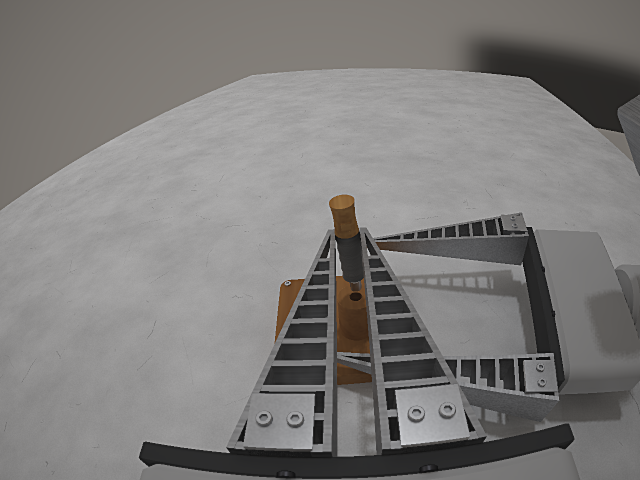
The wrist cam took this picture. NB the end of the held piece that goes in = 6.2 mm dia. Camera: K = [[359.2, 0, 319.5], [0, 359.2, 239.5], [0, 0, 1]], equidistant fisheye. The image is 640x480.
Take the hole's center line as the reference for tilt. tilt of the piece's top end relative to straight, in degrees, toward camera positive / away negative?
+4°

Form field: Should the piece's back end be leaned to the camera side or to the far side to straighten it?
The back end should be leaned 4° to the far side.

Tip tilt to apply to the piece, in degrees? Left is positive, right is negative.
+5°

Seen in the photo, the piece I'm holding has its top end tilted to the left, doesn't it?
Yes
